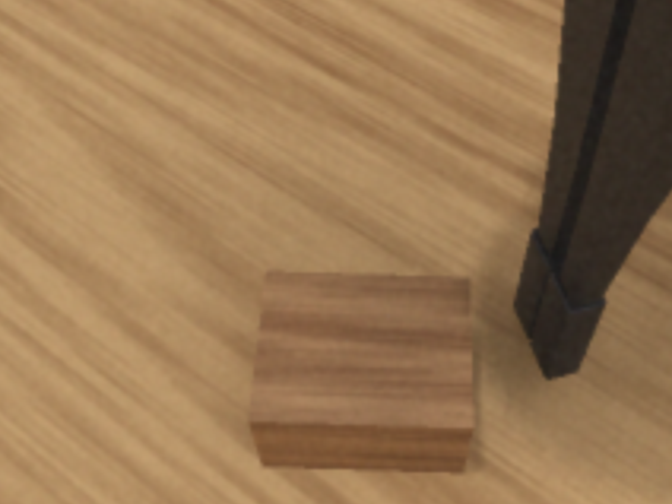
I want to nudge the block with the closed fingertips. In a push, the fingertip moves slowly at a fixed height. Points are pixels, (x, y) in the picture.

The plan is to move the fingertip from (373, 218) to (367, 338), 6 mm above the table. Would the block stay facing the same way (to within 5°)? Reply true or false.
true
